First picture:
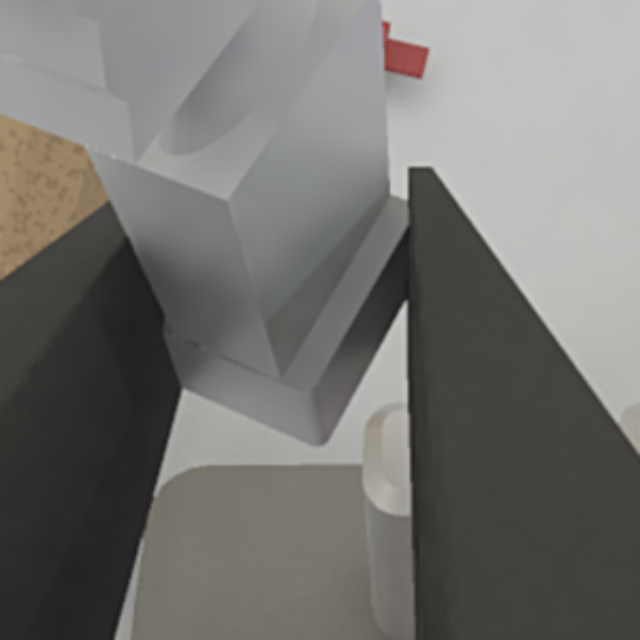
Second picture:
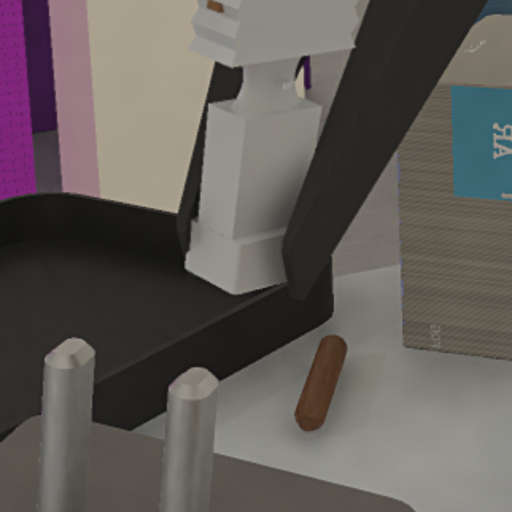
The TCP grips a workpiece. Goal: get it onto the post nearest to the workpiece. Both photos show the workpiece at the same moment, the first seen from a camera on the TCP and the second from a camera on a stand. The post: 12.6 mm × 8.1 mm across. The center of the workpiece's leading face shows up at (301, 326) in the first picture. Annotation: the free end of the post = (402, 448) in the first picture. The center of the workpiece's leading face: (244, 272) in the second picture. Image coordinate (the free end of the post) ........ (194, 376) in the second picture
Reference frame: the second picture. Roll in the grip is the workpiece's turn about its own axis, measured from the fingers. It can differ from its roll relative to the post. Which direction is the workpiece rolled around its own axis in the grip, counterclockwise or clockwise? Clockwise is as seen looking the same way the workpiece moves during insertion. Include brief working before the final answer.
Across its leading end, its midline runs from (218, 259) to (270, 286)
Square in the fingers, that would run from (209, 263) to (280, 282)
So it's rolled about 26° clockwise
=> clockwise

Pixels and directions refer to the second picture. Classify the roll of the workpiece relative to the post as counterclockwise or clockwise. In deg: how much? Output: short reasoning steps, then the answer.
Across its leading end, its midline runs from (218, 259) to (270, 286)
Matched to the post, that would run from (209, 263) to (280, 281)
So it's rolled about 26° clockwise
=> clockwise, 26 degrees

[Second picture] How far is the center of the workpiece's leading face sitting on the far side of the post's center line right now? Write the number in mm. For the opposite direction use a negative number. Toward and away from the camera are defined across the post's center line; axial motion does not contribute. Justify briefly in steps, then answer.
The second picture: leading end at (244, 272), post at (194, 376)
The first picture: leading end at (301, 326), post at (402, 448)
Let g be the gap along the axis, d the offset away from the second picture's camera, and s the offset to the right in the second picture
s ≈ 7.9 mm
In the second picture it looks 19.8 mm out along the axis: 0.9 g + 0.43 d - 0.01 s = 19.8
In the first picture it looks 10.2 mm out along the axis: 0.41 g - 0.86 d - 0.3 s = 10.2
Solving: g = 23.7 mm, d = -3.3 mm
=> -3.3

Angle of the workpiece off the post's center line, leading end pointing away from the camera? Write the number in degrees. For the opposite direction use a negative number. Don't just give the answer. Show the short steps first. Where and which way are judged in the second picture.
Leading end at (244, 272)
50 mm back along its center line: (276, 17)
If it were straight, that would be at (265, 16)
The difference has a component of 0.3 px closer to the camera
At about 1.41 px/mm, that's 0.3 / 1.41 = 0.2 mm
Its back end leans asin(0.2 / 50) = 0° that way
=> 0

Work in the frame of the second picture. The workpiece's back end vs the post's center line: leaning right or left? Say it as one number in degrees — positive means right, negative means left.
+2
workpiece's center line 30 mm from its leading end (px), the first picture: (247, 94)
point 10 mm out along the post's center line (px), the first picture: (401, 403)
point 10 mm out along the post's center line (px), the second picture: (198, 328)
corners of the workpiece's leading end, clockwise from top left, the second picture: (182, 268), (253, 250), (306, 277), (234, 296)
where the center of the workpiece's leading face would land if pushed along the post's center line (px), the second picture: (234, 387)
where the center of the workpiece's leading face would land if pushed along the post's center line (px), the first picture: (318, 444)

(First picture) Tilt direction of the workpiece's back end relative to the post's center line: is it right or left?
left
